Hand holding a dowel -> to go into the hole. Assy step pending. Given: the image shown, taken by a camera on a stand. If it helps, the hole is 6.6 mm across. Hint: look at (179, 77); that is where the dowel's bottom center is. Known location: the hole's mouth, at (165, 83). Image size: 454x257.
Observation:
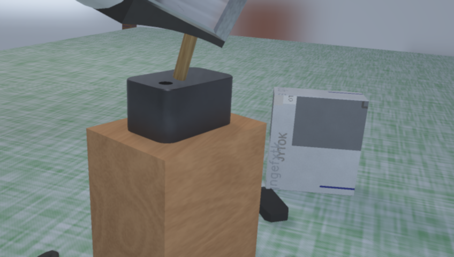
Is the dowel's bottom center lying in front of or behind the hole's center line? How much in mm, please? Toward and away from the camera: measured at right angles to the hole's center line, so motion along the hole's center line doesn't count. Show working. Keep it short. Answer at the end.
Bottom at (179, 77), hole at (165, 83)
Gap along the axis ≈ 2.6 mm
Pushed straight in, it lands at (179, 83)
Its miss has a component of 0.1 px away from the viewer
Scale that way ≈ 0.51 px/mm
Offset = 0.1 / 0.51 = 0.2 mm
=> 0.2 mm behind

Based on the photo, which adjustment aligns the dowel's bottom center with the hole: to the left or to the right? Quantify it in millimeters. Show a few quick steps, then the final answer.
Bottom at (179, 77), hole at (165, 83)
Gap along the axis ≈ 2.6 mm
Pushed straight in, it lands at (179, 83)
Its miss has a component of 13.3 px to the right
Scale that way ≈ 2.2 px/mm
Offset = 13.3 / 2.2 = 6.0 mm
=> 6.0 mm left

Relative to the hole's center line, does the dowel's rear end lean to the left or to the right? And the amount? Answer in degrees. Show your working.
Bottom at (179, 77)
10 mm back along its center line: (184, 57)
If it were straight, that would be at (179, 55)
The difference has a component of 5.1 px to the right
At about 2.24 px/mm, that's 5.1 / 2.24 = 2.3 mm
Its rear end leans asin(2.3 / 10) = 13° that way, so its bottom points to the left
=> 13 degrees right

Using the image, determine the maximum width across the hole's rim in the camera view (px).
14

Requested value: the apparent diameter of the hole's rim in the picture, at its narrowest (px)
3

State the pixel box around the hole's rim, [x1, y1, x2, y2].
[158, 81, 172, 84]

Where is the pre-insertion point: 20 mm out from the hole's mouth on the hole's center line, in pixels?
(166, 39)

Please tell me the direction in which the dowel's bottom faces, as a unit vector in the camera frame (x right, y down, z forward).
[-0.30, 0.84, 0.45]

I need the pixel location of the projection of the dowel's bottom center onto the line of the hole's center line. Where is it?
(165, 77)
